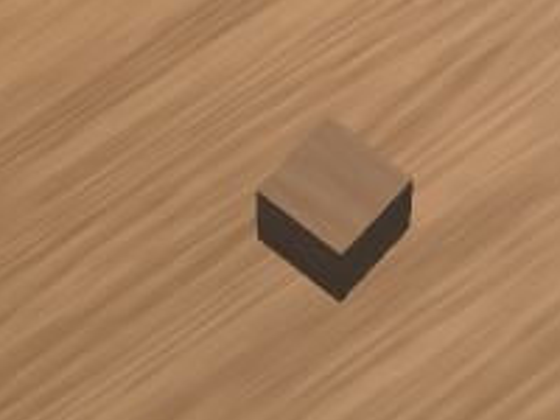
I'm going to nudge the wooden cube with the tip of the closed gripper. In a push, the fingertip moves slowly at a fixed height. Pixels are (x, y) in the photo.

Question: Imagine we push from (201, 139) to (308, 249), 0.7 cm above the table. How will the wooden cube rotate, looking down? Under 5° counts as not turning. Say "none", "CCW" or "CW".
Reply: CCW
